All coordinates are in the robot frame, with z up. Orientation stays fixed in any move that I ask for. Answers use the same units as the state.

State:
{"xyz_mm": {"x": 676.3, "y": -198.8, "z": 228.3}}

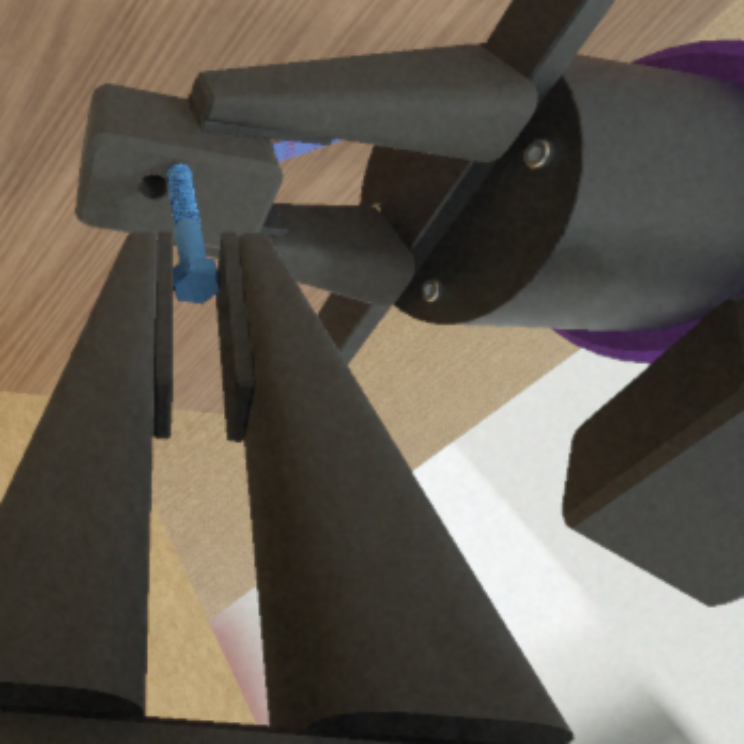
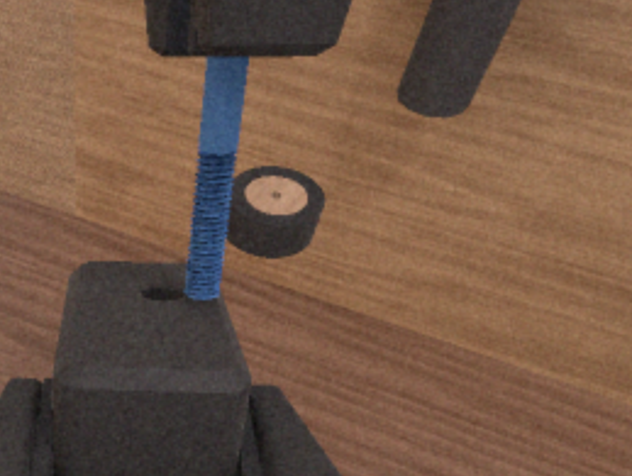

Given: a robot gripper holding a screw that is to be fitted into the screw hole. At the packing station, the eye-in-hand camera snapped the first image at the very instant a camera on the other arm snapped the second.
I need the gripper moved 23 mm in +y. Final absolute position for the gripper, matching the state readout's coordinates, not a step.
{"x": 676.3, "y": -175.8, "z": 228.3}
